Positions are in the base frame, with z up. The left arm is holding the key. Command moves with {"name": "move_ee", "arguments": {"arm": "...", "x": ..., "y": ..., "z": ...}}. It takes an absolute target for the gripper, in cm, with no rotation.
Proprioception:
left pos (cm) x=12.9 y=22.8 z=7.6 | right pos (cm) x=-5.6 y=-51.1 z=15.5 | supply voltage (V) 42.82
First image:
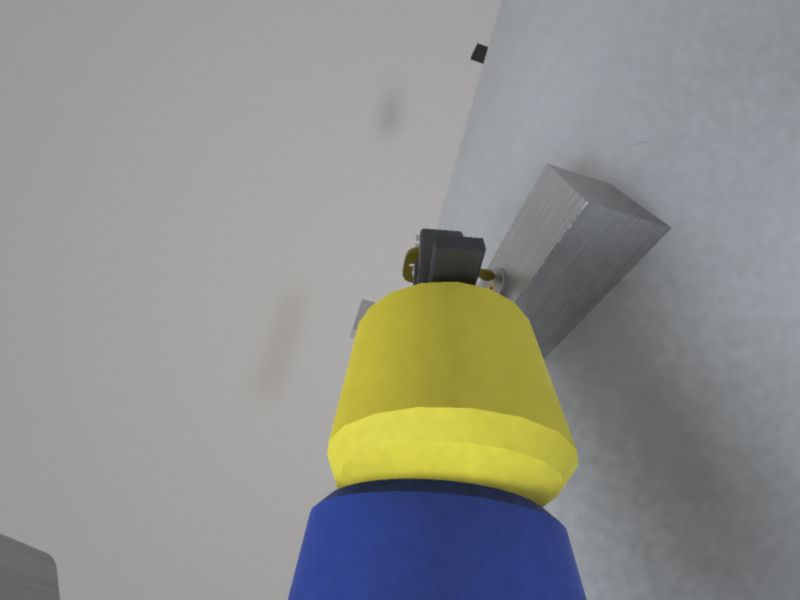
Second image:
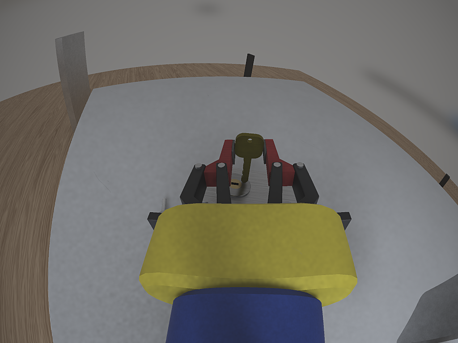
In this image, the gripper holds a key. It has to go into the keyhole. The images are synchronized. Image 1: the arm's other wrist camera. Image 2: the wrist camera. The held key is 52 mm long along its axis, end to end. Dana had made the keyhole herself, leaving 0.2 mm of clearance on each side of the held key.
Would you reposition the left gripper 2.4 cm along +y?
{"name": "move_ee", "arguments": {"arm": "left", "x": 12.9, "y": 25.2, "z": 7.6}}
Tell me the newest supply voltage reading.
42.82 V
